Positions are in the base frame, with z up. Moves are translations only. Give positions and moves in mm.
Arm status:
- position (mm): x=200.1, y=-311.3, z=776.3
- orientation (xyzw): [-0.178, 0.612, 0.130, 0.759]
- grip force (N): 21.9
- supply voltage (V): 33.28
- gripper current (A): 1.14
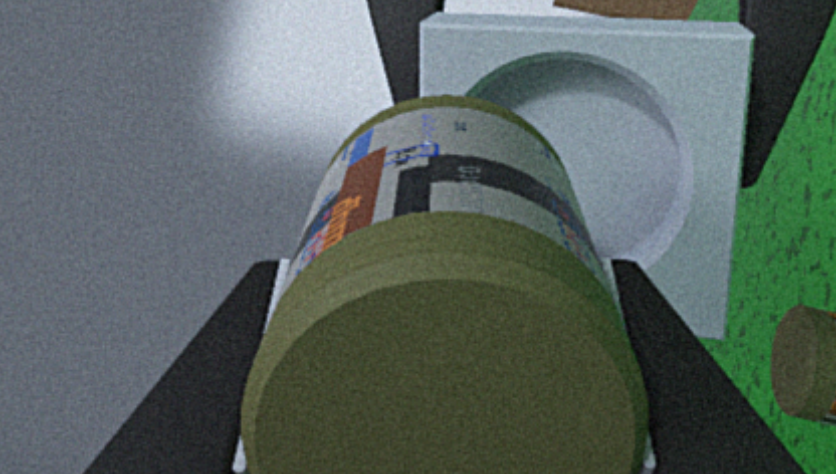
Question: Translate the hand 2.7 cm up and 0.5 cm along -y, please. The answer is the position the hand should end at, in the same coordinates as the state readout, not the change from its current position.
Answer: x=200.1, y=-316.3, z=803.3
